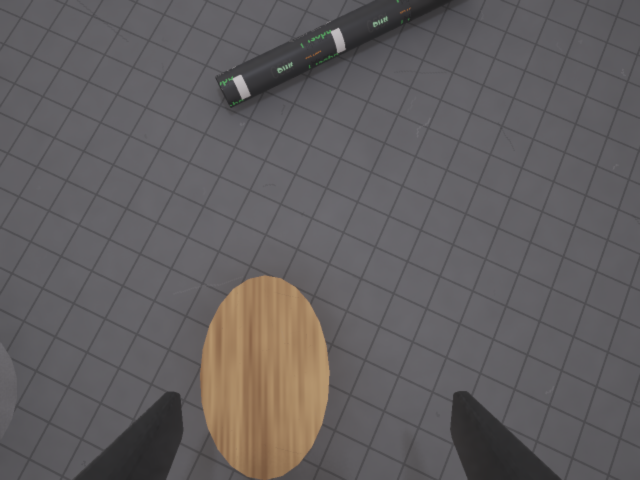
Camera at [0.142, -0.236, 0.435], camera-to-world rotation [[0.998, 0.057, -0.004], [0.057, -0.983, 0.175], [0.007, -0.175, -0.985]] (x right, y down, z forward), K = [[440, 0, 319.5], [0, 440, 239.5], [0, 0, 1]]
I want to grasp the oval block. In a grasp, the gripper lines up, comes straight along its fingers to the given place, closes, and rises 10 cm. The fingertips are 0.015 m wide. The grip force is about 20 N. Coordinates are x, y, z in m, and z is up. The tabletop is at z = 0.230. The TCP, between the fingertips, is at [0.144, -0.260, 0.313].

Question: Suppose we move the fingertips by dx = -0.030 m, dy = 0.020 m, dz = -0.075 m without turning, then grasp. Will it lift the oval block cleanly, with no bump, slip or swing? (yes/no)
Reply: yes

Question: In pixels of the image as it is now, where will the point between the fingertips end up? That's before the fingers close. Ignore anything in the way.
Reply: [252, 325]

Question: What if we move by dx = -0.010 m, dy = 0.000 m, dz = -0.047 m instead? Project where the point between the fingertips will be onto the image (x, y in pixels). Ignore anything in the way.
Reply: [288, 384]

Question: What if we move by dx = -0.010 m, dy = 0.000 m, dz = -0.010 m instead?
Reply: [281, 403]
